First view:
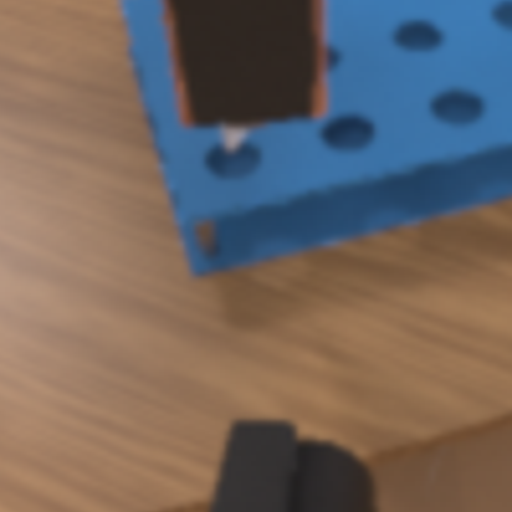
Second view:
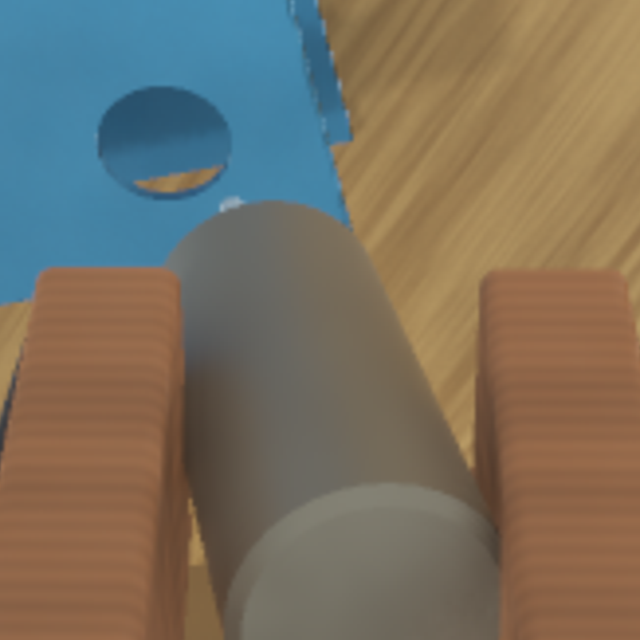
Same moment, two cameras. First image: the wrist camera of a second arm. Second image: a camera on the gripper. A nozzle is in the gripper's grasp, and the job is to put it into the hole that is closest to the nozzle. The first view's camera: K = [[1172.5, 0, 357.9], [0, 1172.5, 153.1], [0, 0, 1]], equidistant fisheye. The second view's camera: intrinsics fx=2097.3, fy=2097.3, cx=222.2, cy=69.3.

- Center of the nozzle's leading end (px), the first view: (230, 145)
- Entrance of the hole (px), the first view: (233, 158)
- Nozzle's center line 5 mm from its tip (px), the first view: (233, 132)
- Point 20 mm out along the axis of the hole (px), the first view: (226, 94)
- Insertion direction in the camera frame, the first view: [0.00, 0.70, 0.72]
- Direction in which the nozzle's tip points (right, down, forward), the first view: [-0.19, 0.56, 0.81]
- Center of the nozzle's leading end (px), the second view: (232, 209)
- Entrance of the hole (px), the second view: (164, 144)
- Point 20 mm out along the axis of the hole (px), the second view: (149, 268)
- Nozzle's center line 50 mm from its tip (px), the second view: (334, 505)
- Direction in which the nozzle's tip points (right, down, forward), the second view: [-0.14, -0.34, 0.93]
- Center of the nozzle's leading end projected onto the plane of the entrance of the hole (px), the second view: (236, 142)
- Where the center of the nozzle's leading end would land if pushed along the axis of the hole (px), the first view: (234, 180)
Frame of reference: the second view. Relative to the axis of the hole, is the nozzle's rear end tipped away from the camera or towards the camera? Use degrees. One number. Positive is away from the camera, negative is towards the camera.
-11
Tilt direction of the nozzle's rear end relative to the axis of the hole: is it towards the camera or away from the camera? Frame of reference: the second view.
Towards
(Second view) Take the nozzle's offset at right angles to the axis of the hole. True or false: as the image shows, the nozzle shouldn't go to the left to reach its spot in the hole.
False
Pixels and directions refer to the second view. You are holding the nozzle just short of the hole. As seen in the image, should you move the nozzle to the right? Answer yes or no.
No
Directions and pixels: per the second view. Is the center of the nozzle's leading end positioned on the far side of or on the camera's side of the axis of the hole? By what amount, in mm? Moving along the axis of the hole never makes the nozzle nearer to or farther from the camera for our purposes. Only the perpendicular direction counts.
Camera's side, 1.0 mm
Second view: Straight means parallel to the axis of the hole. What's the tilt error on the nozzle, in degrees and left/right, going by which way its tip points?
9° left
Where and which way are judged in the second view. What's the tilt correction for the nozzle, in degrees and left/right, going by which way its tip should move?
9° right
